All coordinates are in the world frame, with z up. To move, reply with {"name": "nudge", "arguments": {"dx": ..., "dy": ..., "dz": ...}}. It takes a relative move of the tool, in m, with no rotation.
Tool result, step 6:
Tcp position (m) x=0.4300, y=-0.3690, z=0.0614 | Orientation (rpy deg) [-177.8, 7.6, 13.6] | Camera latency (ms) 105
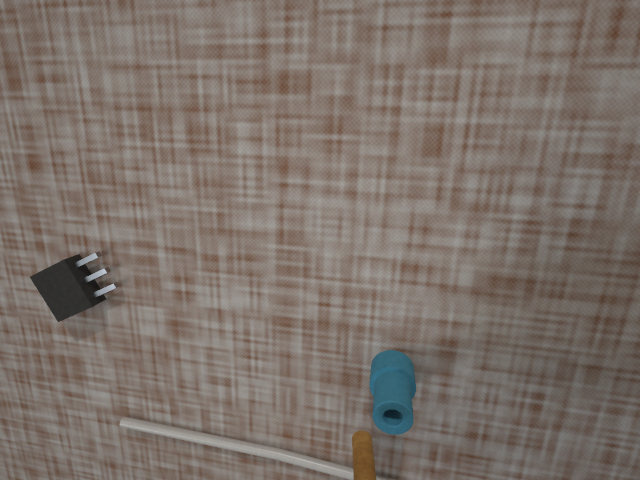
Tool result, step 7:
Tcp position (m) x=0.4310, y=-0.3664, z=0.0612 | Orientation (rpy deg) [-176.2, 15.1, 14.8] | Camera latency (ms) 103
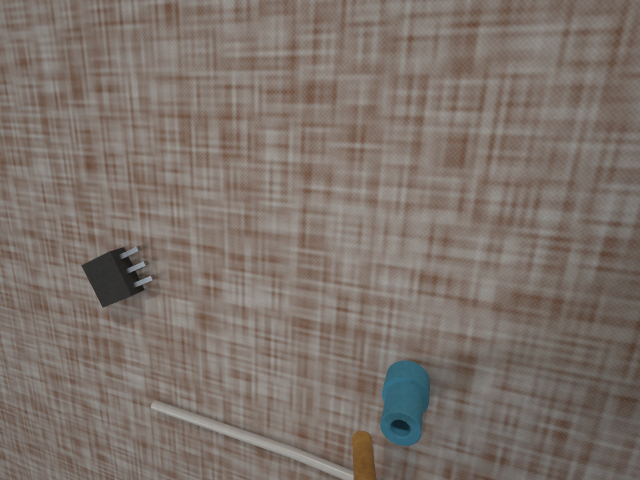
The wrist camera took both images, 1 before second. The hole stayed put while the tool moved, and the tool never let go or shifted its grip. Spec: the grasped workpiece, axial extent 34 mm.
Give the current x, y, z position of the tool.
x=0.4310, y=-0.3664, z=0.0612

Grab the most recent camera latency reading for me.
103 ms

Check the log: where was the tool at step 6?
x=0.4300, y=-0.3690, z=0.0614
